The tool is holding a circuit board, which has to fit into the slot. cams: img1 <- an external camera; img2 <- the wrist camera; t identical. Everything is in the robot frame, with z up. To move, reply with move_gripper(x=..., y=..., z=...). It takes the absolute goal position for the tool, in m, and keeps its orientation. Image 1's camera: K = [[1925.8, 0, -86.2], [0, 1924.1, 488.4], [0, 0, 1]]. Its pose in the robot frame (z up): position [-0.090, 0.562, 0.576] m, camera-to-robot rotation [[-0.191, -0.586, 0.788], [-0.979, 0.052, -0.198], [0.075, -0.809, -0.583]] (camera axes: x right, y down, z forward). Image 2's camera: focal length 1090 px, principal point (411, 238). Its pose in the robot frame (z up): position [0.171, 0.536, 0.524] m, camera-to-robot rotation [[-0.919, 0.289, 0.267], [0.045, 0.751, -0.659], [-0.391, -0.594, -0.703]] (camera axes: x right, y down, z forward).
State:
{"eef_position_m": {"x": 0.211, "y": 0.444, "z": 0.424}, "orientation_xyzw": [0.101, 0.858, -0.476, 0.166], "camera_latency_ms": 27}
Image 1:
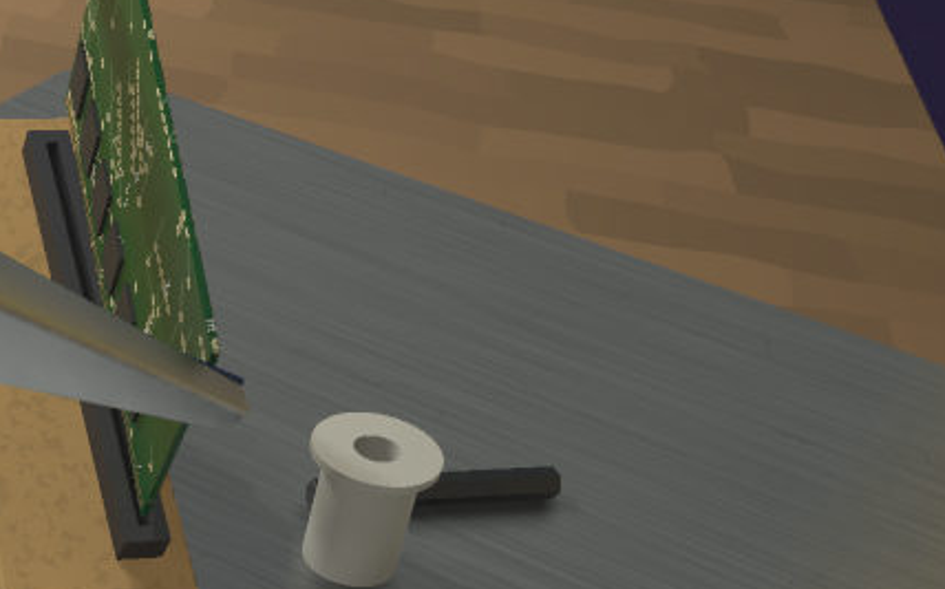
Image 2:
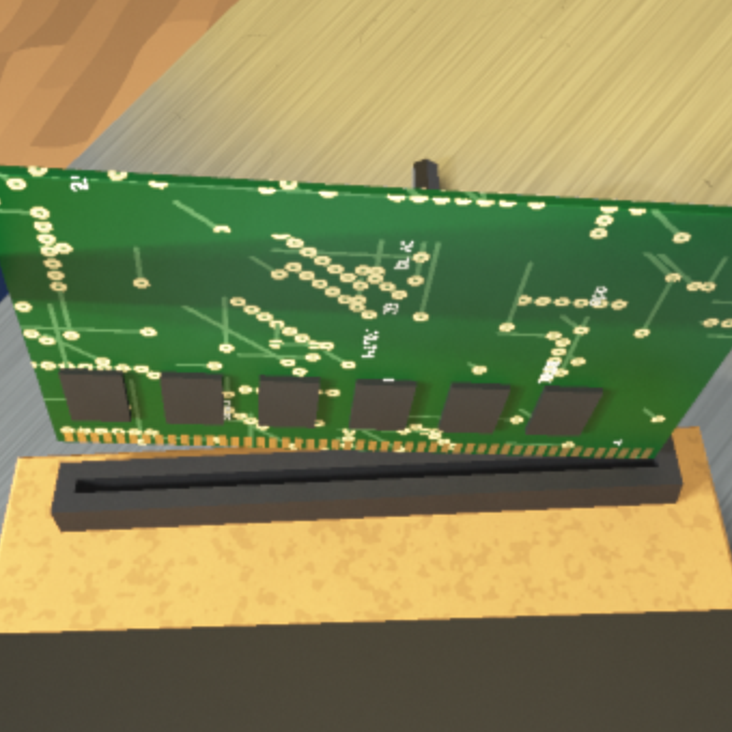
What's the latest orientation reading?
[0.101, 0.858, -0.476, 0.166]
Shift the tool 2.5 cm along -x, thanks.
move_gripper(x=0.186, y=0.444, z=0.424)
